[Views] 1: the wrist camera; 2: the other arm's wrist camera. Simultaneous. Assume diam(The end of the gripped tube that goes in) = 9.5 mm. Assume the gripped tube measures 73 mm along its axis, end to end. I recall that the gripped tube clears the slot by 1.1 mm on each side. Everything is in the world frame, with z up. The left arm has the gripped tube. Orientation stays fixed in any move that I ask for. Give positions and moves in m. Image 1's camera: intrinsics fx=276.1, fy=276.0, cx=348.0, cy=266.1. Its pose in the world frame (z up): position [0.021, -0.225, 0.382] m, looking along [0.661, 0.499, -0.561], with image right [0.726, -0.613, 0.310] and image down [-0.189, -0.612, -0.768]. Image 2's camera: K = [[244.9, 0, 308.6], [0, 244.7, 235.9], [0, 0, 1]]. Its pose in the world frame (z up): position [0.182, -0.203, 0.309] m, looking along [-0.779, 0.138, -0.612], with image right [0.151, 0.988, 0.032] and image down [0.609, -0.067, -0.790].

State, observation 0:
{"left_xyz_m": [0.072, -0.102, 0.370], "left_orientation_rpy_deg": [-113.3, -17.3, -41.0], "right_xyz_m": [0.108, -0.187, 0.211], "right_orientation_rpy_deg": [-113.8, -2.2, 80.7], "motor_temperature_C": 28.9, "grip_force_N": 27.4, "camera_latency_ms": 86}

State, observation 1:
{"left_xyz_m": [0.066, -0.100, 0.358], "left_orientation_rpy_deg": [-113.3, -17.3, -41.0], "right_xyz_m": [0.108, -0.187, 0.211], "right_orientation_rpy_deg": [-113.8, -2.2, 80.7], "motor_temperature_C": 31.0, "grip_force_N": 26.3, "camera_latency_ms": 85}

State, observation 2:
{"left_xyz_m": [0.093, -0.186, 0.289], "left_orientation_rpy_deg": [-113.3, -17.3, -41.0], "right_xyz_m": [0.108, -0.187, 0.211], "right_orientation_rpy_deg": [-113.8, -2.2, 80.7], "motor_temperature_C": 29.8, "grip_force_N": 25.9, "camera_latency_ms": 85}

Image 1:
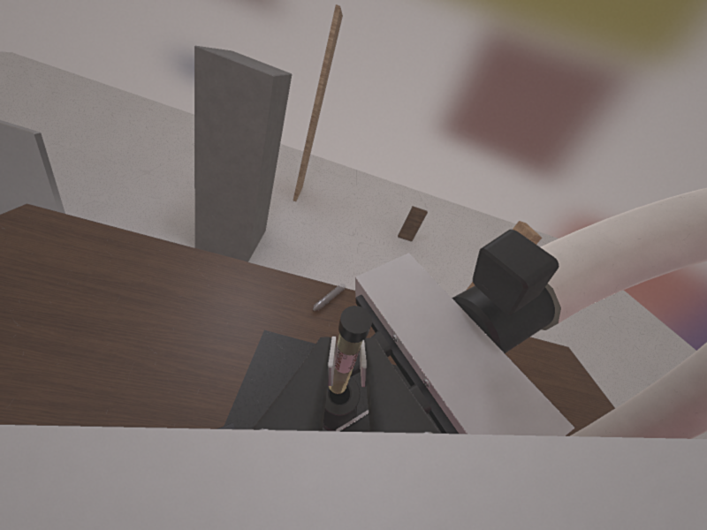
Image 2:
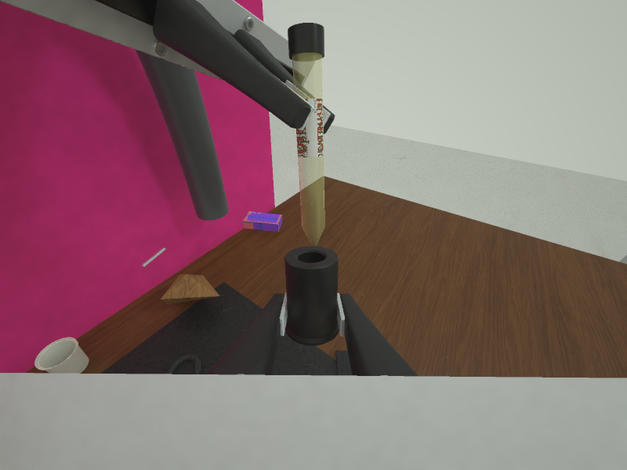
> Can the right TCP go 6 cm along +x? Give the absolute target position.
[0.168, -0.187, 0.211]
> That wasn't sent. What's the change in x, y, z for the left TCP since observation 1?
[0.027, -0.086, -0.069]
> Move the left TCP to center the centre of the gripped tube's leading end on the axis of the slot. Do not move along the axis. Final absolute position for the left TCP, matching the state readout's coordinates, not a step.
[0.095, -0.188, 0.290]
